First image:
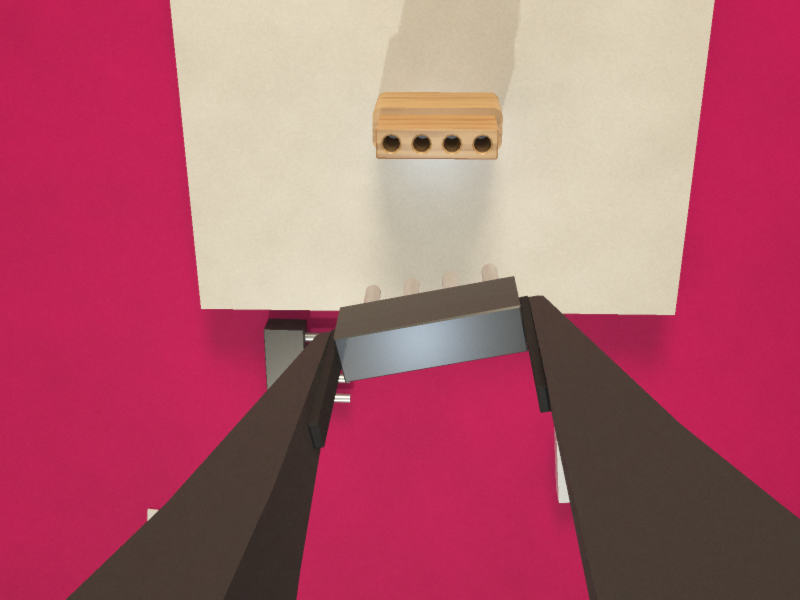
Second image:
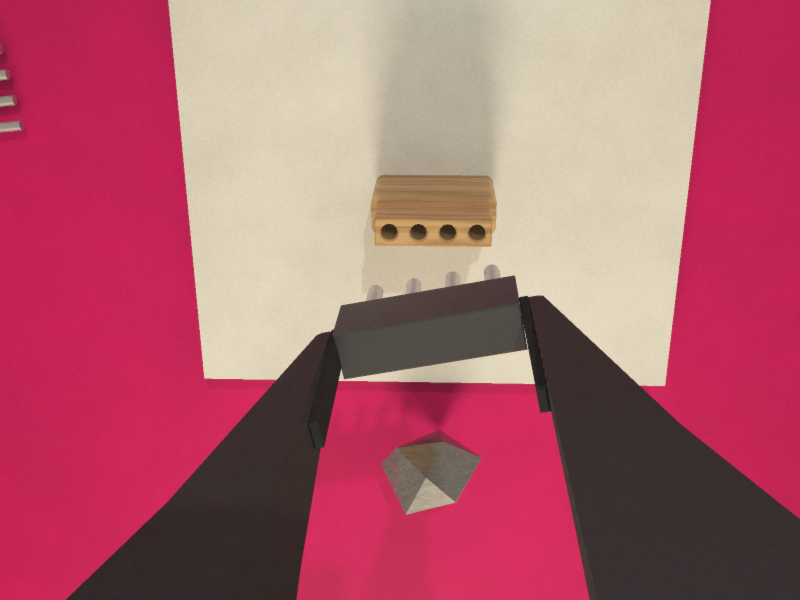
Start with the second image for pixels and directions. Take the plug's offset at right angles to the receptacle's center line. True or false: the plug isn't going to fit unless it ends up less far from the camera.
False
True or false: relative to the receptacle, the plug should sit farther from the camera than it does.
True
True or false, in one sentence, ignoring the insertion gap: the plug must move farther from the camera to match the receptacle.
True, it must move farther from the camera.
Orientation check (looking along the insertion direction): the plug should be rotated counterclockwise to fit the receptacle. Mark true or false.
False
